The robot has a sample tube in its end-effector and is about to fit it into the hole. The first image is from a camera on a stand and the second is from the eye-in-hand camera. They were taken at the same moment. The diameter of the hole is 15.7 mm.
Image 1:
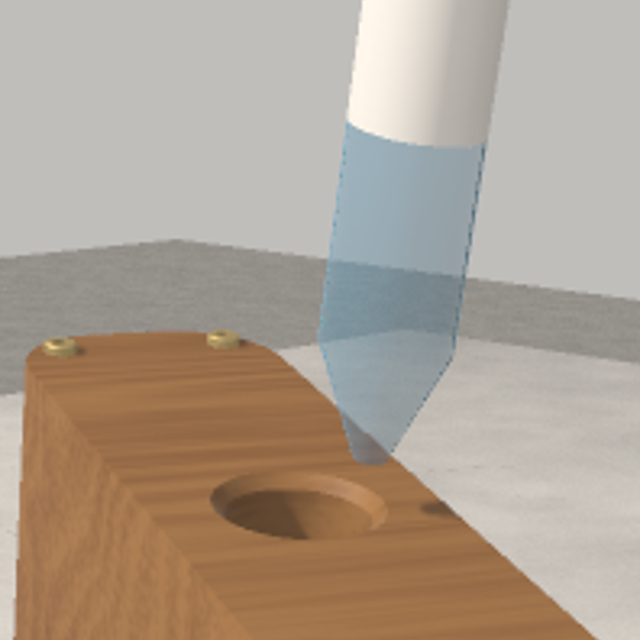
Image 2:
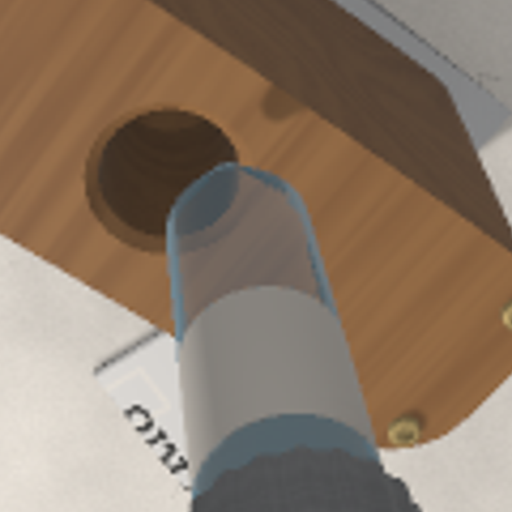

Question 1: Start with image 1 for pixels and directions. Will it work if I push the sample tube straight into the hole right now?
No. Swing the sample tube's rear end 3 deg left, pivoting on its tip. Move the sample tube 6.9 mm left. Then guide it straight in.
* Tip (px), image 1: x=369, y=458
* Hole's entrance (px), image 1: x=299, y=504
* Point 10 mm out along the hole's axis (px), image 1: x=306, y=415
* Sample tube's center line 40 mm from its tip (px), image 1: x=423, y=85
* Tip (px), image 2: x=227, y=178
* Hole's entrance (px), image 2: x=169, y=180
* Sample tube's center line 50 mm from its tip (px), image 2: x=283, y=463
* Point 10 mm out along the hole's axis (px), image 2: x=168, y=221
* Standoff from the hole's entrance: 6.0 mm
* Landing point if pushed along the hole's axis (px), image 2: x=225, y=154
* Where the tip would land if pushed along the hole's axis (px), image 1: x=364, y=511
